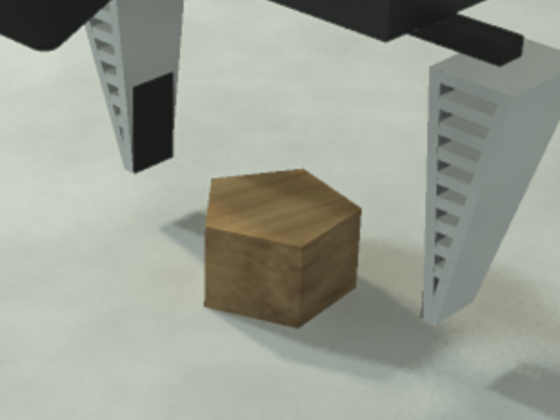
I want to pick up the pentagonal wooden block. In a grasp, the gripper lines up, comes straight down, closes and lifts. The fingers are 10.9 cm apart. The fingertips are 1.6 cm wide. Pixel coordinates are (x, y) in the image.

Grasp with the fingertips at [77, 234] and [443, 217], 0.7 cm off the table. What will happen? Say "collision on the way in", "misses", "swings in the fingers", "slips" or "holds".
holds
